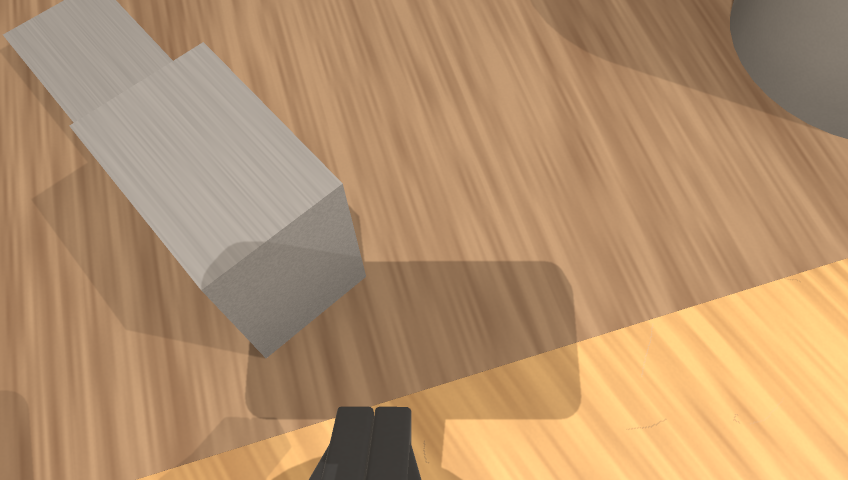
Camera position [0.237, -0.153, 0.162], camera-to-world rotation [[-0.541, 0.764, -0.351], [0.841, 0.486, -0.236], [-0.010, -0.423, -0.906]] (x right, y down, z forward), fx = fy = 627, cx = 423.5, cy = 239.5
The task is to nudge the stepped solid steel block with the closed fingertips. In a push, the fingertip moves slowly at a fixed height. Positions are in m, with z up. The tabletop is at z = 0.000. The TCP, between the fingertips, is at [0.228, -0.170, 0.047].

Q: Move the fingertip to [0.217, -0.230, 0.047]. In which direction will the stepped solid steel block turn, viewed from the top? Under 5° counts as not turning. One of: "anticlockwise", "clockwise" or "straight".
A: clockwise

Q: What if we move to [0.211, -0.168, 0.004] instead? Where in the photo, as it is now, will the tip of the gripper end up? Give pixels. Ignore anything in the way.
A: [437, 396]

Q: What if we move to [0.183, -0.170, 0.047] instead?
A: [500, 234]
